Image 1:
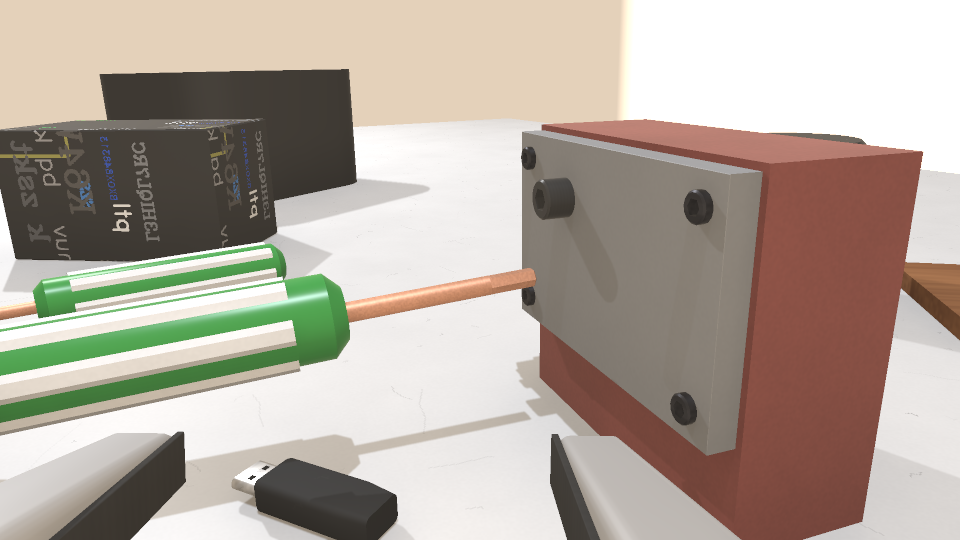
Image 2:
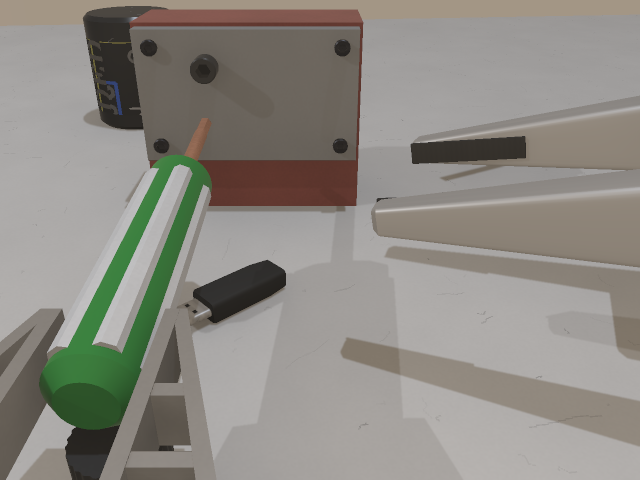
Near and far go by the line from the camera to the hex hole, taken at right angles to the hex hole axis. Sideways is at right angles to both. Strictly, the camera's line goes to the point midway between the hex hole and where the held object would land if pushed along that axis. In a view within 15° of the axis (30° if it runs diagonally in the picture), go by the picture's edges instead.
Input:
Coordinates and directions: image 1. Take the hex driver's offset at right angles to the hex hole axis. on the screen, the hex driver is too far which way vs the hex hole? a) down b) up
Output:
a

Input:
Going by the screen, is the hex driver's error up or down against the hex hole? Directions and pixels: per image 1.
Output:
The error is down on the screen.

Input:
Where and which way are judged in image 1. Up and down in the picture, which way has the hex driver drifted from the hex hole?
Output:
Down

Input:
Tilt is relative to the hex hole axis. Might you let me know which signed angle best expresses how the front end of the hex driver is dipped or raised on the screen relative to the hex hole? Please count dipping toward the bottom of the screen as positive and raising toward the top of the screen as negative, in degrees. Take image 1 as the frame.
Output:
-3°

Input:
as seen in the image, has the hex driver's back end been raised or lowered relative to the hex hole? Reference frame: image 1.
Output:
it's been lowered.

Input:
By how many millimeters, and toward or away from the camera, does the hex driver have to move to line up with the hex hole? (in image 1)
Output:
4.6 mm toward the camera.

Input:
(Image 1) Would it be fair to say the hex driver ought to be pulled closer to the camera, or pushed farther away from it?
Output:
pulled

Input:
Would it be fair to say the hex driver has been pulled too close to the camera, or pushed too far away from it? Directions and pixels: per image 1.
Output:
pushed
